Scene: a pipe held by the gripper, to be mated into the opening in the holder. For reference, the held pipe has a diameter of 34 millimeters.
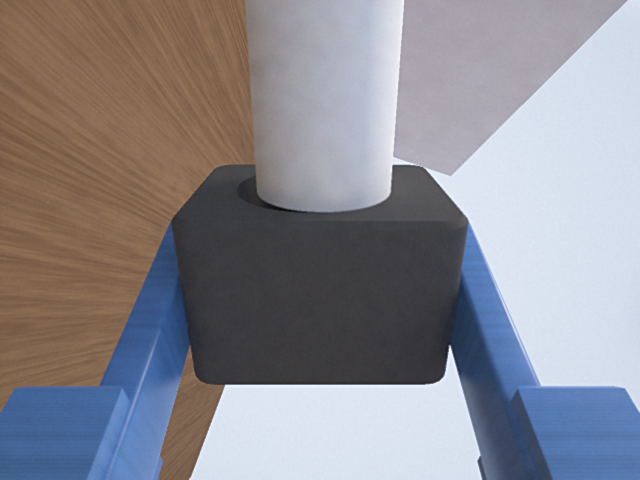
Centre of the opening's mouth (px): (309, 186)
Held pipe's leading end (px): (323, 188)
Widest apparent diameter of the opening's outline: 146 px
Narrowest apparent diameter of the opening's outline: 45 px
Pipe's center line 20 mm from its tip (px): (323, 107)
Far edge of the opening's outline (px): (310, 167)
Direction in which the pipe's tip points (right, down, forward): [0.00, 0.91, 0.42]
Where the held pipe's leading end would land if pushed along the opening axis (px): (323, 189)
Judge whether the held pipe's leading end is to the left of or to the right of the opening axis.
Right
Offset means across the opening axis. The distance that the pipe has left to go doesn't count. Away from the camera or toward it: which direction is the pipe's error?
Toward the camera.
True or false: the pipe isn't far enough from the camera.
True
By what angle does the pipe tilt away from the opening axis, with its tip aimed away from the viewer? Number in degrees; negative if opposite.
0
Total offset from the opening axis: 4.1 mm
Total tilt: 0 deg
